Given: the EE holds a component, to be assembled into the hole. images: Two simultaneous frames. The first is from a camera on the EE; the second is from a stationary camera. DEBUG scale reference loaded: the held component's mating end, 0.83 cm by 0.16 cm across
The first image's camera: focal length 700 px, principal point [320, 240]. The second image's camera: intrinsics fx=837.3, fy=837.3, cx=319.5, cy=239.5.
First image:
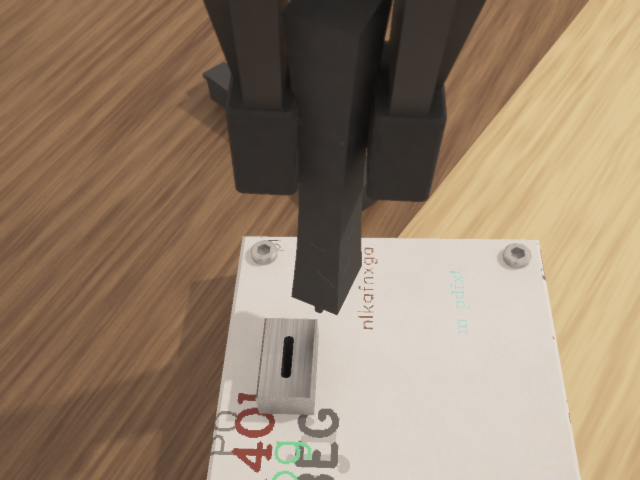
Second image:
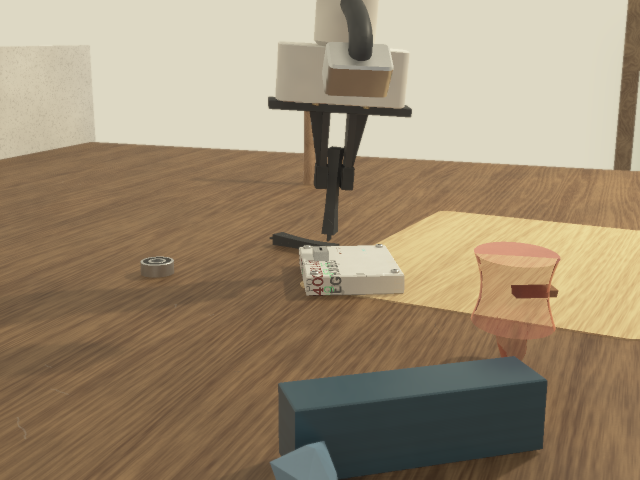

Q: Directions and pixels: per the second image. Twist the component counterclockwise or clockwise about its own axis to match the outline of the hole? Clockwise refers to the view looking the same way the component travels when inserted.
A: Counterclockwise
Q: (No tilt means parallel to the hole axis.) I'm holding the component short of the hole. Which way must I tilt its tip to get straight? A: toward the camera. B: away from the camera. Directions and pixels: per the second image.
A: A
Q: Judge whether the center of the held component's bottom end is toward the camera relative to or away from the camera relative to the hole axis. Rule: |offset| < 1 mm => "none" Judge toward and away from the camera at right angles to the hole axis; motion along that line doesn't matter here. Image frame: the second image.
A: Away
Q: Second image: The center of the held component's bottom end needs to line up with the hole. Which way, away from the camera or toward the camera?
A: Toward
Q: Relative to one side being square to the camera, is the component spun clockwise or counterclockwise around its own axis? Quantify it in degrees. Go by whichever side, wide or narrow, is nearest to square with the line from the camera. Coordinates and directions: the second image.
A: Can't tell exactly from this view: probably between 50° clockwise and 9° clockwise. I'd look again from closer, or from another side.
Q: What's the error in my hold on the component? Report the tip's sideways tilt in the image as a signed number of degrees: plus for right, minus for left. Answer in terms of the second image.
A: -4°
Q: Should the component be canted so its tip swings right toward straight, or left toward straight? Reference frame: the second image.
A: Right
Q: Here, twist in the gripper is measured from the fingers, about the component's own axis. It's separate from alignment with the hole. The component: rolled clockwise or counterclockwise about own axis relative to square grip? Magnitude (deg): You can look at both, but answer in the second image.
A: Clockwise, 21°
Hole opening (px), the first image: [287, 356]
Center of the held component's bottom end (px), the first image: [326, 296]
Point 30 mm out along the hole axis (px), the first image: [270, 260]
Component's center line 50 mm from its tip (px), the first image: [336, 101]
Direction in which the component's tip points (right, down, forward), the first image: [-0.02, 0.57, 0.82]
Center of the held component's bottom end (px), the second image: [329, 240]
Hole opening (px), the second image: [320, 249]
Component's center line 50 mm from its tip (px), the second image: [334, 171]
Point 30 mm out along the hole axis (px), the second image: [320, 207]
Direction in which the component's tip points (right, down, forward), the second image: [-0.07, 0.96, 0.28]
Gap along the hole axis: 3.7 mm
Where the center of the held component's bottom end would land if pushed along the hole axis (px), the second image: [329, 245]
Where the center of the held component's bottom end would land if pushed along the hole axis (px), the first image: [327, 306]
